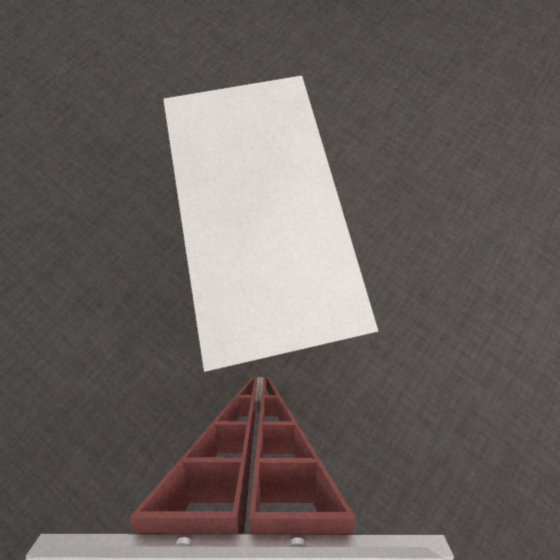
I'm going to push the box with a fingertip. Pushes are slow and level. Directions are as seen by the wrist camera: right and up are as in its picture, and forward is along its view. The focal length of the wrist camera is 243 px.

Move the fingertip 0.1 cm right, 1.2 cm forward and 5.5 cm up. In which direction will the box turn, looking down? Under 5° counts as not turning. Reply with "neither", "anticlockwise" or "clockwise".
neither

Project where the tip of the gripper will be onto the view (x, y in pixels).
(262, 294)
